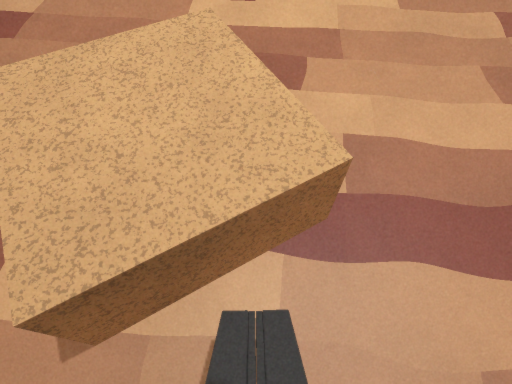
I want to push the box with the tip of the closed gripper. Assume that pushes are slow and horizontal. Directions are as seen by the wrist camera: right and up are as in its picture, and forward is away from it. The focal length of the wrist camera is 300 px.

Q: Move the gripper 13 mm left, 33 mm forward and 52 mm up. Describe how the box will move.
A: It slides, and turns counterclockwise by about 10° (seen from above).

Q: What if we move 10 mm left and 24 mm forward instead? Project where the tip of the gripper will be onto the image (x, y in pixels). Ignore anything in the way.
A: [232, 301]
